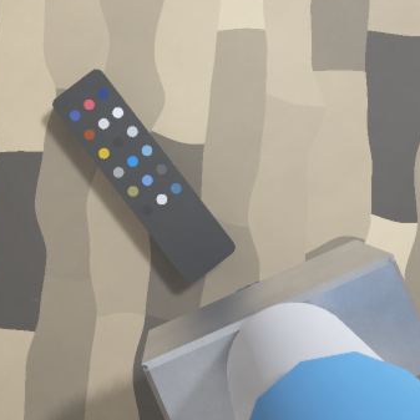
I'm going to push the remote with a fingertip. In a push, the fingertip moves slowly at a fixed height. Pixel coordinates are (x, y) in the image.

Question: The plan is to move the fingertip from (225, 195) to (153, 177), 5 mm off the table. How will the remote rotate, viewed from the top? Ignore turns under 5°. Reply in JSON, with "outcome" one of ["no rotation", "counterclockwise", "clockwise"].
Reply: {"outcome": "clockwise"}
